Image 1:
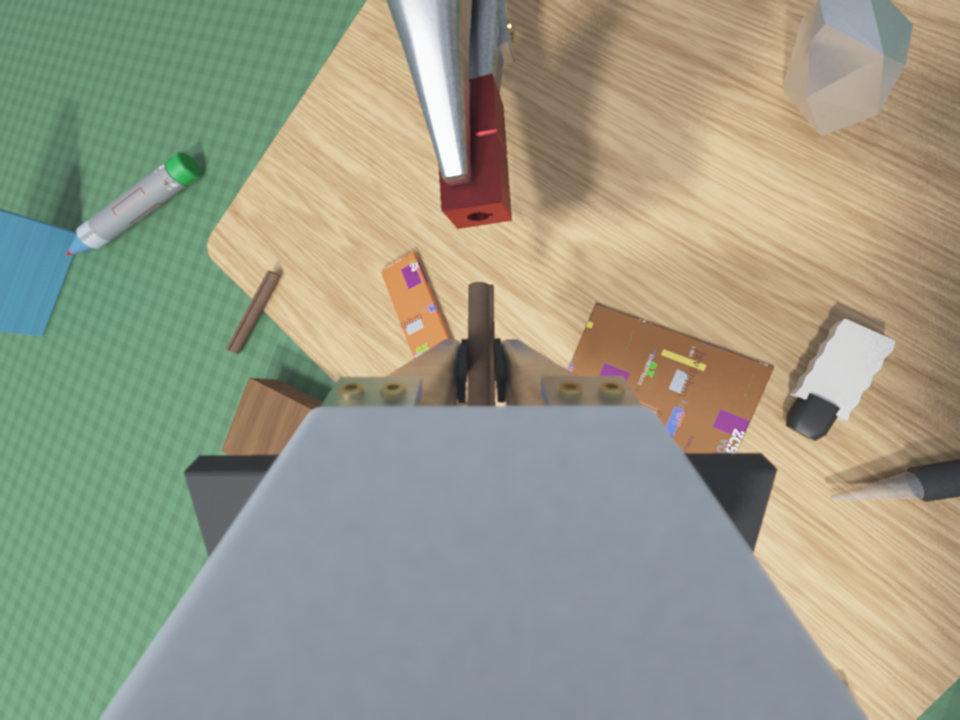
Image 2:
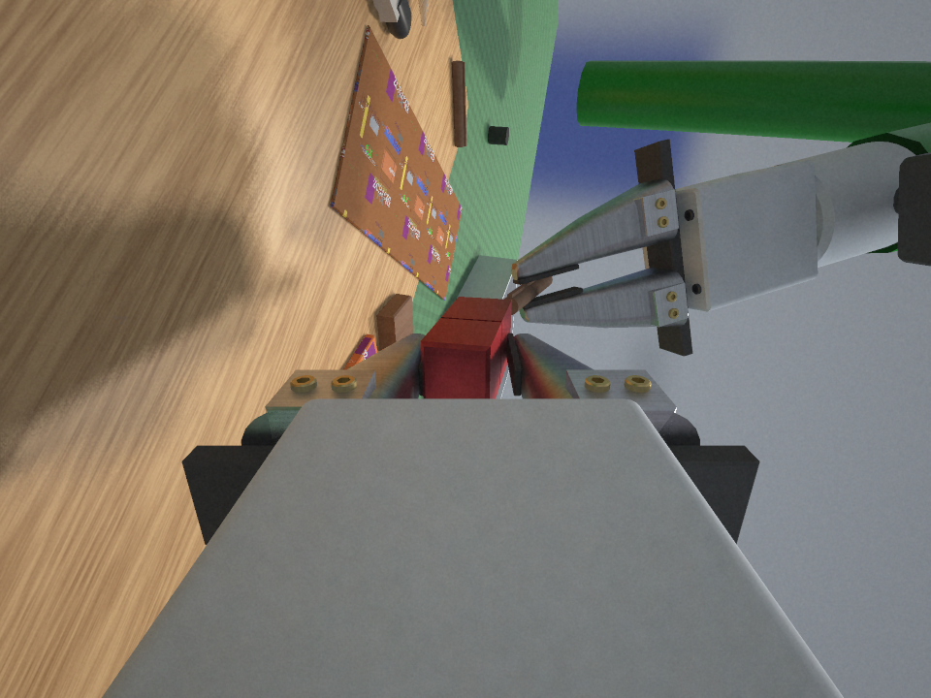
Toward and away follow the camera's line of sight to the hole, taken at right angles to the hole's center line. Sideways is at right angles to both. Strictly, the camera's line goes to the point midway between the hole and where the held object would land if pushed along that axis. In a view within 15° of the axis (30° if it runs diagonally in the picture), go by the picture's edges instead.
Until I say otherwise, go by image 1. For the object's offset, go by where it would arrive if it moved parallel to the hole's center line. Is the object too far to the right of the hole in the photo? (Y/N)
N

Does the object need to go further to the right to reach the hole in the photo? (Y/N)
Y

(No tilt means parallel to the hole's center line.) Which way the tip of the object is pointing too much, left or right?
It points too much to the right.

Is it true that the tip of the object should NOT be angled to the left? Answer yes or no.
no

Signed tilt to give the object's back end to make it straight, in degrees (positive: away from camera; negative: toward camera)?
+12°

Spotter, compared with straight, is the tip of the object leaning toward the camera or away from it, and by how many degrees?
Away from the camera, 12°

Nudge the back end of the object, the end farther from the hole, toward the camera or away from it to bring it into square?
Away from it

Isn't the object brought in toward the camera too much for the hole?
Yes

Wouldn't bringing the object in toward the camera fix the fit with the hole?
No

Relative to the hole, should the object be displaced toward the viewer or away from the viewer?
Away from the viewer
